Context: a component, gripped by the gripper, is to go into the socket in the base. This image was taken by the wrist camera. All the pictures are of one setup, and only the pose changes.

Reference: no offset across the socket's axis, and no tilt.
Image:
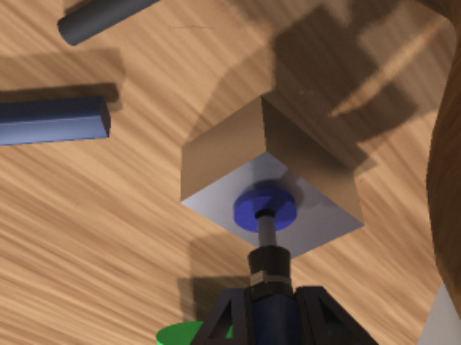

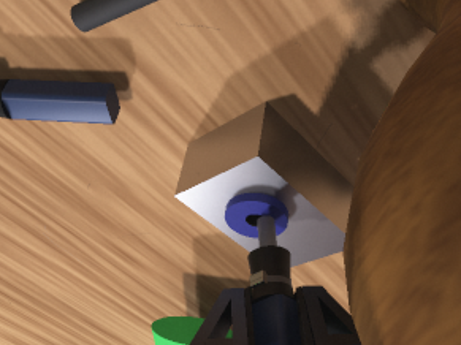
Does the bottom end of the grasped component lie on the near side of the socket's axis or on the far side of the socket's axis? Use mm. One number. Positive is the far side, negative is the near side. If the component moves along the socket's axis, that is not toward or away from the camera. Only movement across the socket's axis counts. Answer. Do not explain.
-1
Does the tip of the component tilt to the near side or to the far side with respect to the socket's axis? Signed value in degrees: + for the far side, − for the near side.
-0.2
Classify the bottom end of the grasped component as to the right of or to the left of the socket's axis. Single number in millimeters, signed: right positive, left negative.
2
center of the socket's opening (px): (255, 220)
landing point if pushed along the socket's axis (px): (266, 218)

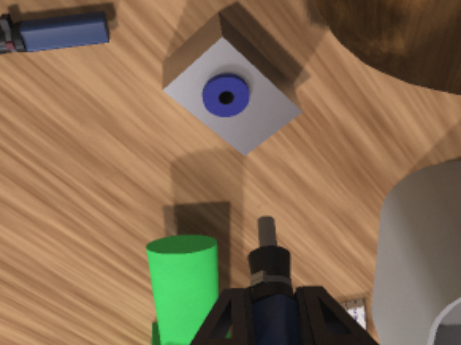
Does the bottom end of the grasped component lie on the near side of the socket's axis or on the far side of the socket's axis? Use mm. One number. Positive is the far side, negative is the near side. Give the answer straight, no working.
-4
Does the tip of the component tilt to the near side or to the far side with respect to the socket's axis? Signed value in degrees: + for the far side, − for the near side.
-8.9
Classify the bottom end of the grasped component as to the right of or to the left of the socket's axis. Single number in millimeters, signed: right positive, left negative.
5
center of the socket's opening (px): (226, 97)
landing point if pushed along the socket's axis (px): (239, 86)

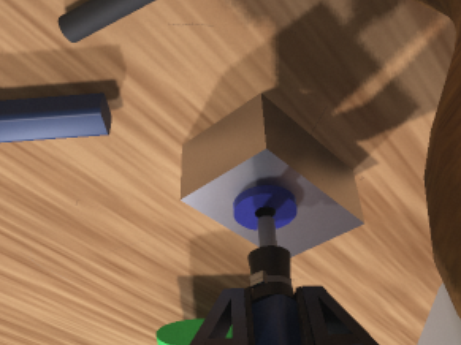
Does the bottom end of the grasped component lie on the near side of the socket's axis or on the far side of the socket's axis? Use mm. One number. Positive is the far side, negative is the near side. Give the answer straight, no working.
0
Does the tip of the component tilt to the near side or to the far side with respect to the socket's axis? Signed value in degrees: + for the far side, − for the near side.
0.0
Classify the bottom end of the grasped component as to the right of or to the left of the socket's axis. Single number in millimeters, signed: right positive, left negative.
0
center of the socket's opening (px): (265, 212)
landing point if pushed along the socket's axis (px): (265, 213)

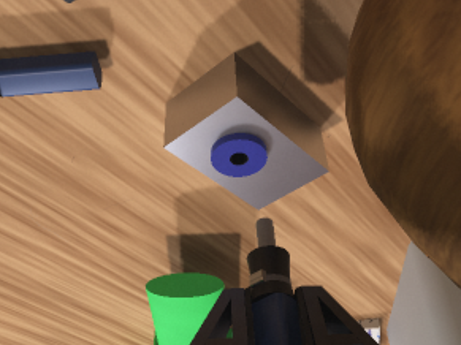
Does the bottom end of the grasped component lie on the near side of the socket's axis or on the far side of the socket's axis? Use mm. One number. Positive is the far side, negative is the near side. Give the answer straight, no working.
-3
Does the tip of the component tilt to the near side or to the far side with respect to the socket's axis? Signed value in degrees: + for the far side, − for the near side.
2.3
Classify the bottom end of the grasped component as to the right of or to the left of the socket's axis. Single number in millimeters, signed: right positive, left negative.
5
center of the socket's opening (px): (239, 159)
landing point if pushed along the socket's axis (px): (257, 150)

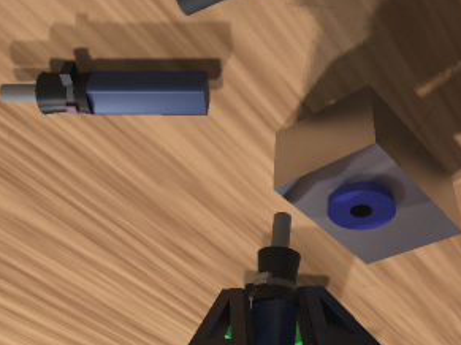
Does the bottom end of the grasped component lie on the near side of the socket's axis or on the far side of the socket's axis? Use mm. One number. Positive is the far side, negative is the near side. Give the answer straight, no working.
1
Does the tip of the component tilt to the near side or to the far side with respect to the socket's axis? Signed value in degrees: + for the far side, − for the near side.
-7.0
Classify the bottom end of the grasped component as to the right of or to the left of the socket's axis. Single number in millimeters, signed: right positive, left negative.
-19
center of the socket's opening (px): (361, 211)
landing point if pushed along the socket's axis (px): (282, 214)

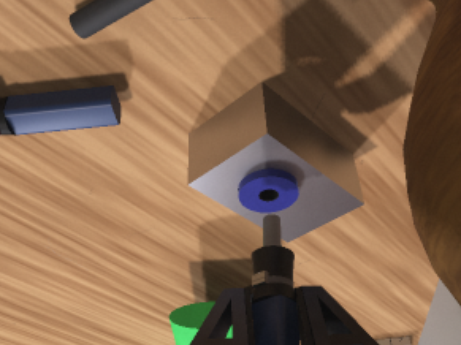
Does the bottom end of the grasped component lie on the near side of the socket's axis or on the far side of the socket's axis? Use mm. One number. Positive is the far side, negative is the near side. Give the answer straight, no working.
-4
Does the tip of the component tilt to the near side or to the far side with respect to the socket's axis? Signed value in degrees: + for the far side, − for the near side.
-1.2
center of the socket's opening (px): (268, 195)
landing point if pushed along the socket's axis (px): (268, 186)
